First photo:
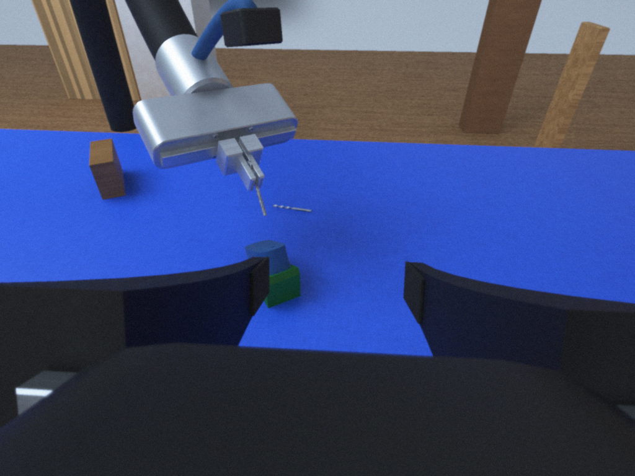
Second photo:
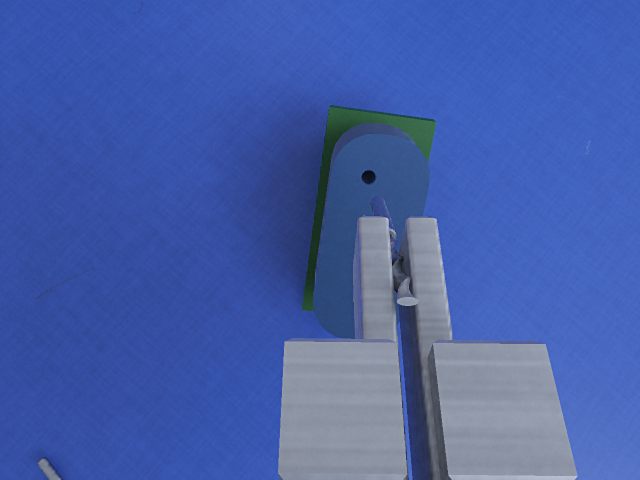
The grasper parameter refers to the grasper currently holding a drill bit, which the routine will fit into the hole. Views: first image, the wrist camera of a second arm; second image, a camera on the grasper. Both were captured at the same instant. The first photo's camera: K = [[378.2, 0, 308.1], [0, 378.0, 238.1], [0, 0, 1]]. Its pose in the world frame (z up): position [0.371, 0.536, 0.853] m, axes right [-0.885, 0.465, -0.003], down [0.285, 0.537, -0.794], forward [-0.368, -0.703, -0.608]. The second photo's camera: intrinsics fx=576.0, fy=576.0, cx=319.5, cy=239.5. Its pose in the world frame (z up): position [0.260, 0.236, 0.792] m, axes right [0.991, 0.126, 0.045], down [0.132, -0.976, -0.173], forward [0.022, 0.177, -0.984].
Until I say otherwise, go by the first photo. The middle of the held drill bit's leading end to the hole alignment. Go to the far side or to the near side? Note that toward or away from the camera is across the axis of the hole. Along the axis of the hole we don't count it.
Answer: Far side

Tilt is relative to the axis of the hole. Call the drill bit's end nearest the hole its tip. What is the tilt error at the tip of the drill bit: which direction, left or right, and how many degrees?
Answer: Right, 2°

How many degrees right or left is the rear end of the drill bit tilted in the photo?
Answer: 2° left.
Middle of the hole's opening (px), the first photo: (273, 246)
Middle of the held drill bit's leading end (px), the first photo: (265, 215)
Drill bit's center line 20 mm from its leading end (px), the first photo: (258, 194)
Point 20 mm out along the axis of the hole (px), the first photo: (267, 225)
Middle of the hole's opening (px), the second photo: (368, 177)
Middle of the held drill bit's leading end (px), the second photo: (377, 202)
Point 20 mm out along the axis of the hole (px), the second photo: (373, 195)
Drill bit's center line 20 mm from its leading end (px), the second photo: (386, 232)
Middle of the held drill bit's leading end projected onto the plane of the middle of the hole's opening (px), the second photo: (370, 174)
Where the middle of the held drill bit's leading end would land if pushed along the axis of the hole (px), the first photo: (273, 247)
